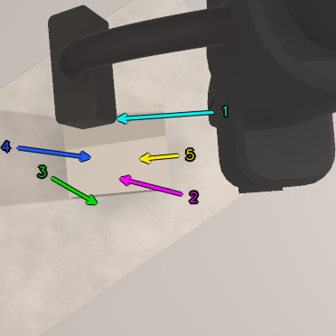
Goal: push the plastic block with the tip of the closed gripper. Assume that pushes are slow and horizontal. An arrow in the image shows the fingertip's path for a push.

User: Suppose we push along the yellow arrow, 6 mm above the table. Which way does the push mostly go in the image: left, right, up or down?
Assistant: left

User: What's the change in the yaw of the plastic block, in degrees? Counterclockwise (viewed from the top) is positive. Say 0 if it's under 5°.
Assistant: 0
